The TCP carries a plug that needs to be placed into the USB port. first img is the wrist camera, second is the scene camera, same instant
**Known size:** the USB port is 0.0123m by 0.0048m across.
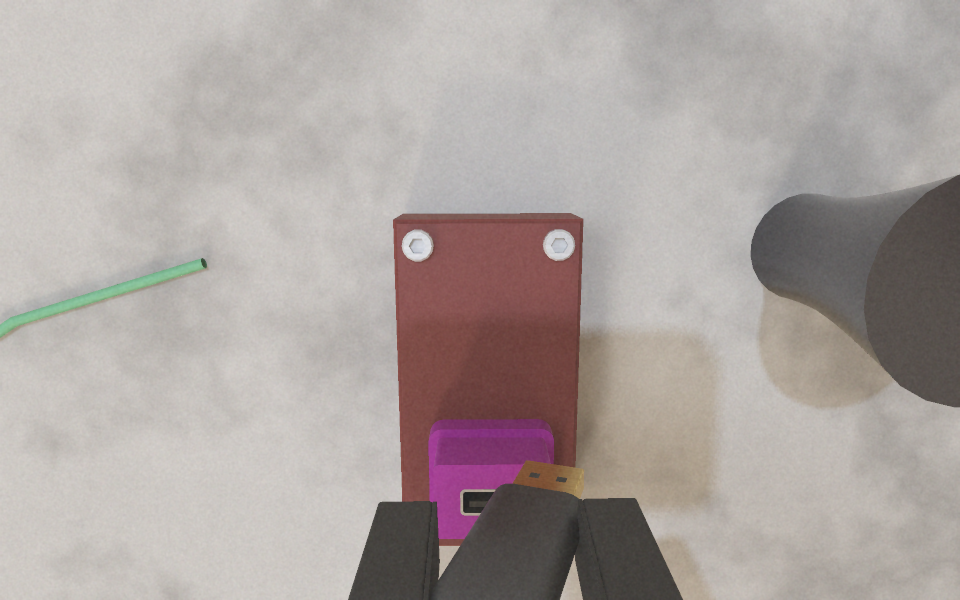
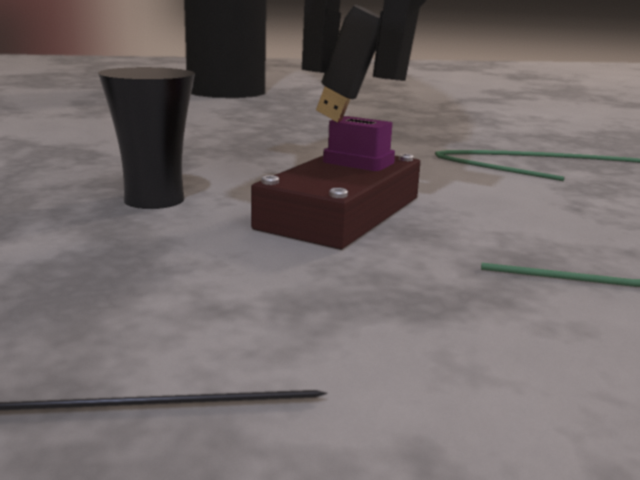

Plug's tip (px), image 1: (554, 474)
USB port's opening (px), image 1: (492, 502)
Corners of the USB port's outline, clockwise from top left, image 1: (463, 491), (522, 491), (522, 512), (463, 512)
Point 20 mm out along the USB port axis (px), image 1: (495, 563)
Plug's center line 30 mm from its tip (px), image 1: (510, 565)
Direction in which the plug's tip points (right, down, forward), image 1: [0.34, -0.21, 0.92]
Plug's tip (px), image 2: (328, 115)
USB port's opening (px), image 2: (360, 121)
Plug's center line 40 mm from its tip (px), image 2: (362, 28)
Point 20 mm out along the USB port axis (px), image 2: (363, 75)
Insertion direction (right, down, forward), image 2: [-0.03, 0.93, 0.36]
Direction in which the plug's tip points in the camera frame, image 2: [-0.34, 0.81, 0.47]
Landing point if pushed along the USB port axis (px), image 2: (328, 120)
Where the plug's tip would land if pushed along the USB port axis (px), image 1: (553, 468)
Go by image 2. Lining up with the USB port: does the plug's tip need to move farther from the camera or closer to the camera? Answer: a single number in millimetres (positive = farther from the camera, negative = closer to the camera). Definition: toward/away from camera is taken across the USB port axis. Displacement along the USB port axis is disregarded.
+1.2
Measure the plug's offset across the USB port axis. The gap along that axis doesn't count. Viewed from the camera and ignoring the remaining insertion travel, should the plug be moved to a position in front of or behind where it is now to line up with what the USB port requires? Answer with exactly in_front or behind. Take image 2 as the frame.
behind
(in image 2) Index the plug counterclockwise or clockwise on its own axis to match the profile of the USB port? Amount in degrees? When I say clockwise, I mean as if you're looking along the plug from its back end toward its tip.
Clockwise, 1°
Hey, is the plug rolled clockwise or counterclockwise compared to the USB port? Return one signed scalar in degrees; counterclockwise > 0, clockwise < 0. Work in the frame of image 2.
+1
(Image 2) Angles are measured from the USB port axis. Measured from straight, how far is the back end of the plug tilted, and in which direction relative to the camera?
8°, toward the camera
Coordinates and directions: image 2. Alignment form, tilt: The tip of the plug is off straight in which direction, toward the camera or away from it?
The tip is off straight by 8° away from the camera.
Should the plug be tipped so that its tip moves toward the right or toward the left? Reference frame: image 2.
Its tip should move toward the right.
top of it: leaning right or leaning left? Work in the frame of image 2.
right
